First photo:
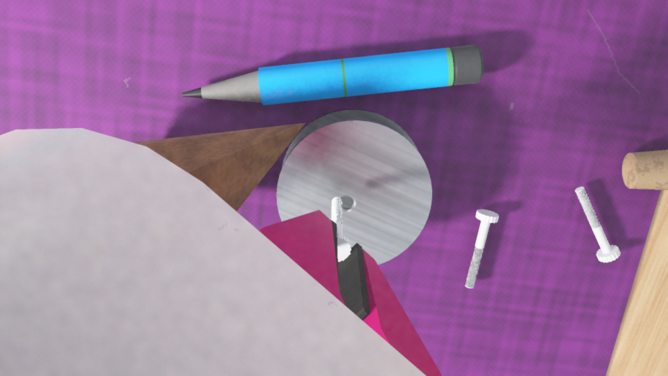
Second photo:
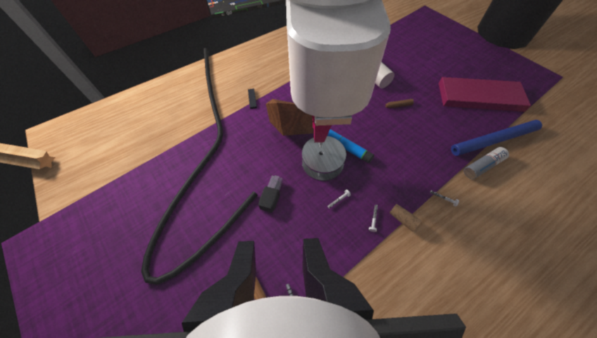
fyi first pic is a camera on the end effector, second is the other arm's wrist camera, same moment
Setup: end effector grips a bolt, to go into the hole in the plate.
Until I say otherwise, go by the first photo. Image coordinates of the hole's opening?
(347, 203)

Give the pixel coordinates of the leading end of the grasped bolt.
(337, 201)

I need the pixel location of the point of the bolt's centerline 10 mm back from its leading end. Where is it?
(336, 218)

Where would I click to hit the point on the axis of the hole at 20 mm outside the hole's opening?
(349, 227)

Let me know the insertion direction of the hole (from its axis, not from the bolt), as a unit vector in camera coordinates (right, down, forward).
[0.00, -0.29, 0.96]

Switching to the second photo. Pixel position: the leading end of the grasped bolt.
(321, 146)

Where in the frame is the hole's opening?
(321, 153)

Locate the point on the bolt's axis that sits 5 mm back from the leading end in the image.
(320, 144)

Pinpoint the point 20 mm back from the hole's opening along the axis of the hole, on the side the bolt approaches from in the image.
(322, 142)

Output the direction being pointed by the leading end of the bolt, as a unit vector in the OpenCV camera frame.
[0.14, 0.41, 0.90]

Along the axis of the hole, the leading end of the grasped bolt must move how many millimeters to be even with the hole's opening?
6.5 mm

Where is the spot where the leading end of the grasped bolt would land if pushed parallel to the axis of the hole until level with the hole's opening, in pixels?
(320, 149)

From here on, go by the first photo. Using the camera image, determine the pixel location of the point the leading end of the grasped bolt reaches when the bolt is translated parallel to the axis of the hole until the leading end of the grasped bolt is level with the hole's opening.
(336, 194)

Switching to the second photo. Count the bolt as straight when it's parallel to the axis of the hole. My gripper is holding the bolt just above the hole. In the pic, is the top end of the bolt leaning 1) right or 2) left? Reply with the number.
2

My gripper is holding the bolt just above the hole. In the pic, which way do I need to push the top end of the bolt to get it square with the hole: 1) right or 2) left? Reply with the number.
1

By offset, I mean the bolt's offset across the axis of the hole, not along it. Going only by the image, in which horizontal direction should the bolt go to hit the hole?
Rightward

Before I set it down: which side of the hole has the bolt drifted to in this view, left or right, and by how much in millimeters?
Left, 0.7 millimeters

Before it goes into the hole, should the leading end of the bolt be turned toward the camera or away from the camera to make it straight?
toward

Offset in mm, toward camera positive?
-4.1 mm

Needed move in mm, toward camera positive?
4.1 mm

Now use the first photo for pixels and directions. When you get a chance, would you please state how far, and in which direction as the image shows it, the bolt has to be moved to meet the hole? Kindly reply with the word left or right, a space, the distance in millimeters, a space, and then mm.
right 2.9 mm

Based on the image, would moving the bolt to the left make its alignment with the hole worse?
Yes
